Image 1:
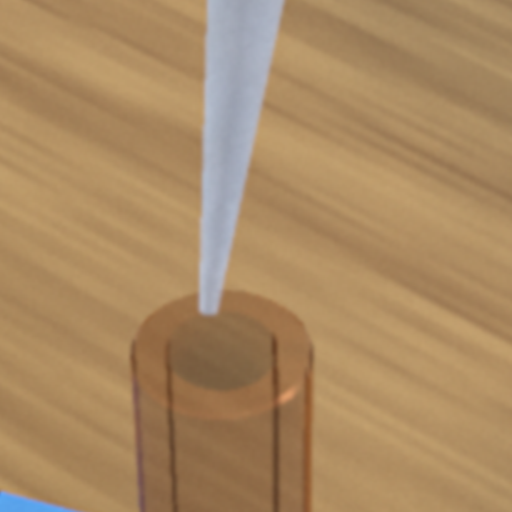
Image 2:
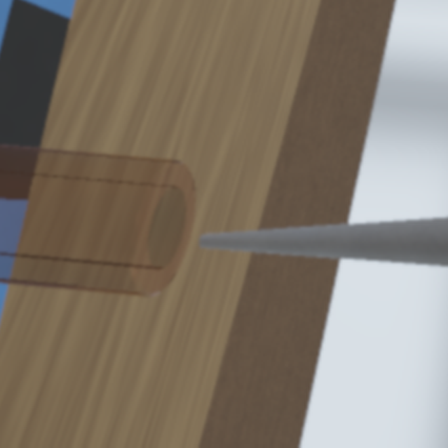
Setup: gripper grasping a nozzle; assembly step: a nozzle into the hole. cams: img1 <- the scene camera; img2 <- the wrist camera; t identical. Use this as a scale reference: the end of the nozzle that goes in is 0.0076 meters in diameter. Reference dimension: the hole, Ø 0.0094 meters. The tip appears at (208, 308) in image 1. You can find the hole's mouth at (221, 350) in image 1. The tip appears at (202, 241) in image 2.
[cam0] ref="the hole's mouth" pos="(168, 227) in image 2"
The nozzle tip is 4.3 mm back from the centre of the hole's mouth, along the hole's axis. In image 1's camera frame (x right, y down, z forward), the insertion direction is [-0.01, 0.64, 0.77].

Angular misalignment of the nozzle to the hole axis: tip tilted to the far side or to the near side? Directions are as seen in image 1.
Near side
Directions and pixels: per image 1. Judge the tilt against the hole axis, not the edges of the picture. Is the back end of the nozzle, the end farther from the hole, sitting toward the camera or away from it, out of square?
Away from it
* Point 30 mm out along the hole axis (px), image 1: (215, 66)
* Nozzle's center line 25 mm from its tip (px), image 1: (238, 59)
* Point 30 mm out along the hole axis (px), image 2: (423, 250)
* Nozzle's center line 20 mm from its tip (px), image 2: (370, 241)
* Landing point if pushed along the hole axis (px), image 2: (165, 237)
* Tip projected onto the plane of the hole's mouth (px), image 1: (209, 346)
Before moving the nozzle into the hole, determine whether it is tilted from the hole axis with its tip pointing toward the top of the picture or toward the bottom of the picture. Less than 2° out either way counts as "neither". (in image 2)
Down
